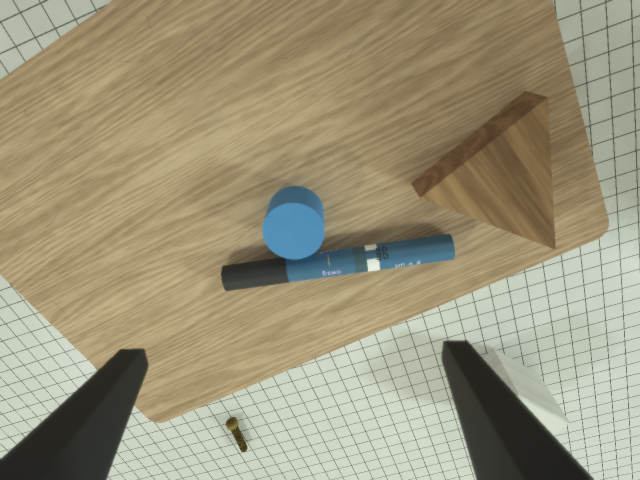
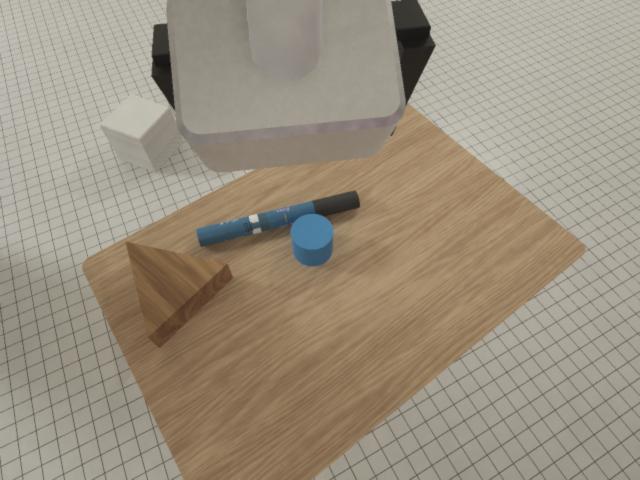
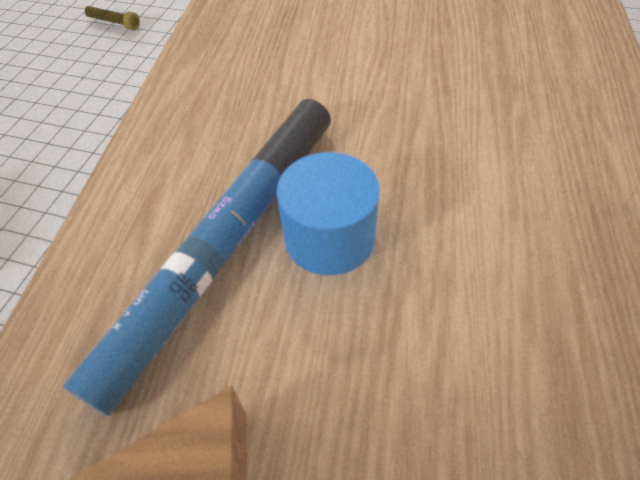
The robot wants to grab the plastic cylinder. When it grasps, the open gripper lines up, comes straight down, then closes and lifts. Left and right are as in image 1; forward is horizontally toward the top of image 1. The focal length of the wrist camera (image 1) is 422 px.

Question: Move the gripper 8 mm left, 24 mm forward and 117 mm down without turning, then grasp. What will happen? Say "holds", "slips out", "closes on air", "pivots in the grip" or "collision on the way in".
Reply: closes on air

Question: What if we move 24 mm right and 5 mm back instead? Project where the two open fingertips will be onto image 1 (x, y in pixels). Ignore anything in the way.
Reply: (222, 368) and (513, 360)

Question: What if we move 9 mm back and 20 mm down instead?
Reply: (171, 336) and (424, 330)

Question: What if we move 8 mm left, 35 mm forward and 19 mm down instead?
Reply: (124, 230) and (415, 222)

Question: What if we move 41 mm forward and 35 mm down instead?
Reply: (161, 196) and (430, 188)
